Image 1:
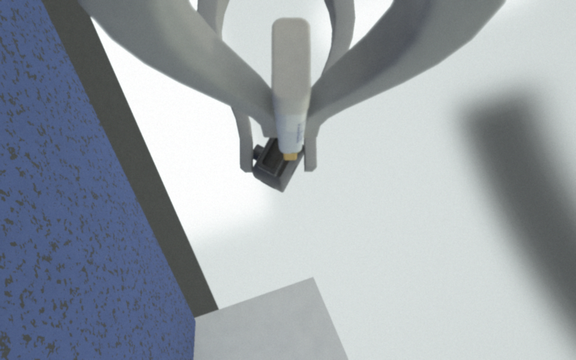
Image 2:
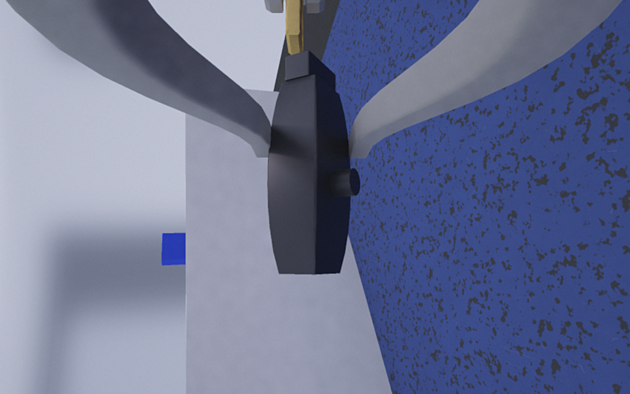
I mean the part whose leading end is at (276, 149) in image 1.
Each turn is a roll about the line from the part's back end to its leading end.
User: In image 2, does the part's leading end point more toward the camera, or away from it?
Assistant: Away
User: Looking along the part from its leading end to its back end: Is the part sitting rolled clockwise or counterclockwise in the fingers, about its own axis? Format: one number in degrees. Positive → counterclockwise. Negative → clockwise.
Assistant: -29
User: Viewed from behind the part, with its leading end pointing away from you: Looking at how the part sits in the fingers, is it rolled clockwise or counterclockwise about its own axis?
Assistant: Counterclockwise
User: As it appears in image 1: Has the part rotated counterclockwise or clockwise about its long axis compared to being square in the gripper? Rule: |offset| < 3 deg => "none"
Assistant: Clockwise
